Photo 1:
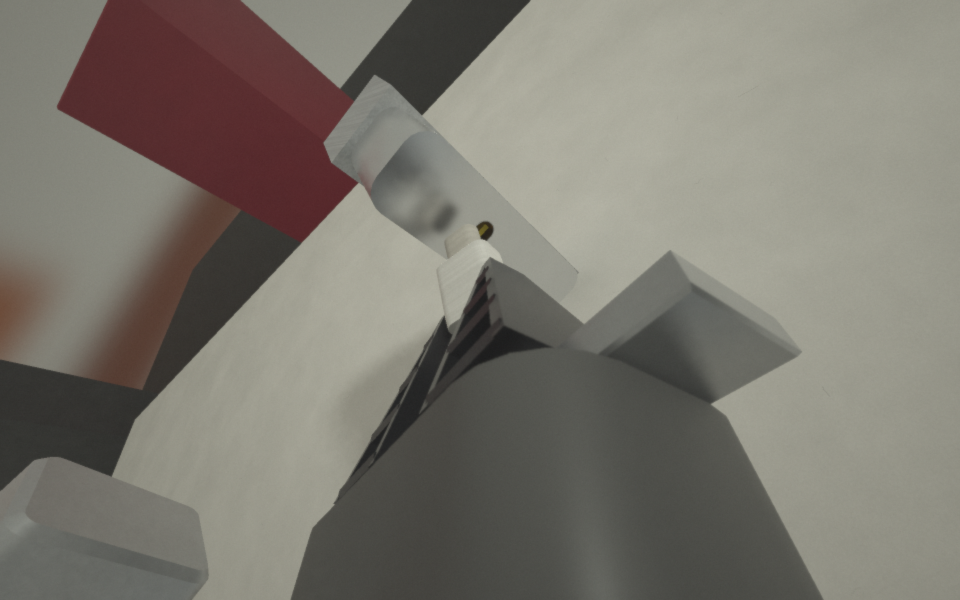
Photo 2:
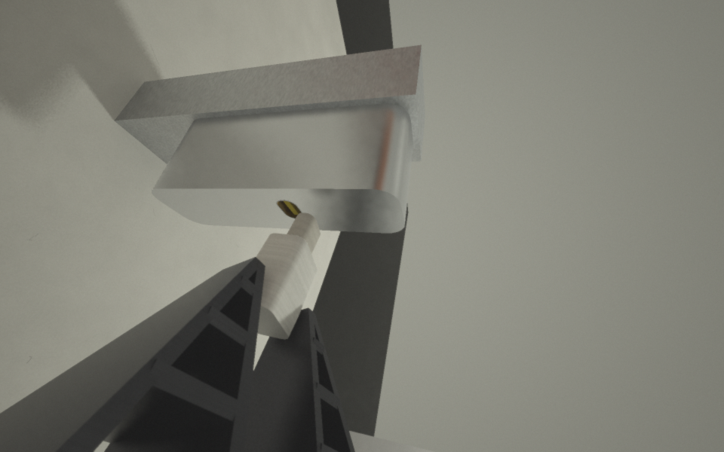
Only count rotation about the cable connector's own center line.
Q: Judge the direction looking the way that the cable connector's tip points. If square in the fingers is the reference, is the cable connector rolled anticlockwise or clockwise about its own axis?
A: clockwise
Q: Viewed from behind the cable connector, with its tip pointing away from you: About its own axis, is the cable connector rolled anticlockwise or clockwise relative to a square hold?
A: clockwise
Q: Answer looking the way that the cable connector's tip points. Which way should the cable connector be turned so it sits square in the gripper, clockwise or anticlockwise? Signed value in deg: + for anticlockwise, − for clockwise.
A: 20.6
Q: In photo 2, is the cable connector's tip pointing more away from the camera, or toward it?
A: away
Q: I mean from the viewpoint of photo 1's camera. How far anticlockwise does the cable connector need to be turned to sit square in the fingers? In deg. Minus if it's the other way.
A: 20.6
